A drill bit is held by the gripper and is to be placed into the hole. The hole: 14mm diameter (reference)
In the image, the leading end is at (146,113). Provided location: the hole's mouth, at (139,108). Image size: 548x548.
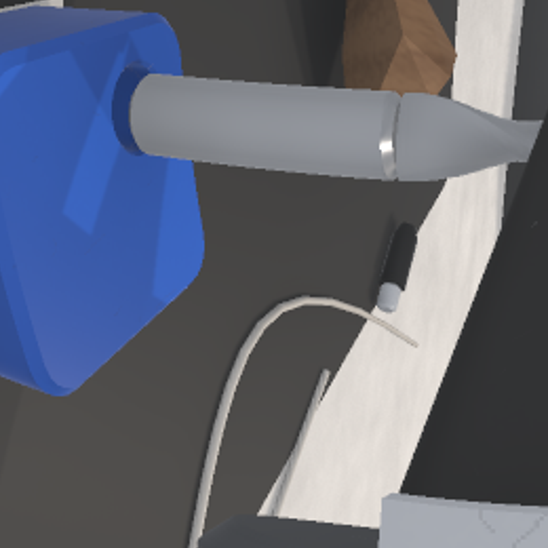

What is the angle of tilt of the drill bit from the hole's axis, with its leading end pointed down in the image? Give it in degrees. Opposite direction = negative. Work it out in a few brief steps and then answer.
Leading end at (146,113)
50 mm back along its center line: (444,138)
If it were straight, that would be at (442,137)
The difference has a component of 1.4 px down in the image
At about 7.0 px/mm, that's 1.4 / 7.0 = 0.2 mm
Its rear end leans asin(0.2 / 50) = 0° that way
Final answer: 0
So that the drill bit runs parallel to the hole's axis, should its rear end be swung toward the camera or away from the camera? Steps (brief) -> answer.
Leading end at (146,113)
50 mm back along its center line: (444,138)
If it were straight, that would be at (442,137)
The difference has a component of 2.4 px away from the camera
At about 1.64 px/mm, that's 2.4 / 1.64 = 1.5 mm
Its rear end leans asin(1.5 / 50) = 2° that way, so its leading end points toward the camera
Final answer: Toward
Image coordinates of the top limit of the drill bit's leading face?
(148,81)
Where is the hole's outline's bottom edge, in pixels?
(137,151)
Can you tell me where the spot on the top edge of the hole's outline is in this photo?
(142,64)
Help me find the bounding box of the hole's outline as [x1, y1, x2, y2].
[114, 64, 162, 151]
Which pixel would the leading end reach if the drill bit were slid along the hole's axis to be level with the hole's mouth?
(137,112)
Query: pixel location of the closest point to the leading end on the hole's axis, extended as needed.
(147,108)
